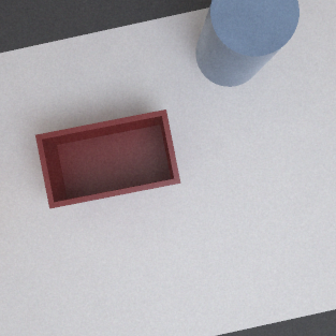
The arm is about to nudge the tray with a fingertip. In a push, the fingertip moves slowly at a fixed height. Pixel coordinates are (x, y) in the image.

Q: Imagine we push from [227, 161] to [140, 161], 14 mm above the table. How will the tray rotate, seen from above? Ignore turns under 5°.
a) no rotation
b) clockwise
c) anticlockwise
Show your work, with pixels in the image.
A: In the image, it goes mostly left.
The center of mass is at [111, 160].
The push's line passes through the center of mass.
Pushing left, through the center of mass, slides it with almost no turn.
Answer: a
